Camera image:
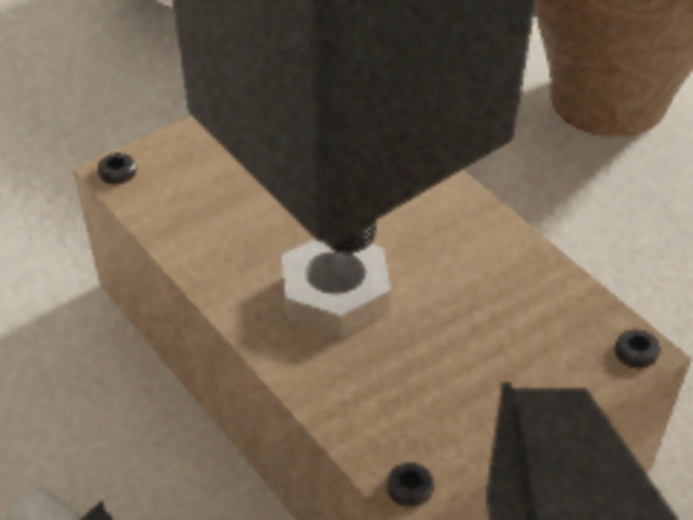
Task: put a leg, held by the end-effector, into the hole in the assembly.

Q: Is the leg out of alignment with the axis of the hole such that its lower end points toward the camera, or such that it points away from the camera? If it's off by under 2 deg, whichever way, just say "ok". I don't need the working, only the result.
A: away
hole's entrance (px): x=335, y=272
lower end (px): x=348, y=234
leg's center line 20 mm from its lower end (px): x=349, y=126
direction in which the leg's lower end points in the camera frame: [0.02, 0.51, 0.86]
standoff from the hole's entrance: 7.7 mm
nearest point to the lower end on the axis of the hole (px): x=335, y=232
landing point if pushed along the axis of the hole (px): x=347, y=273
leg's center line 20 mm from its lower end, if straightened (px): x=348, y=115
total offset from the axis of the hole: 1.8 mm
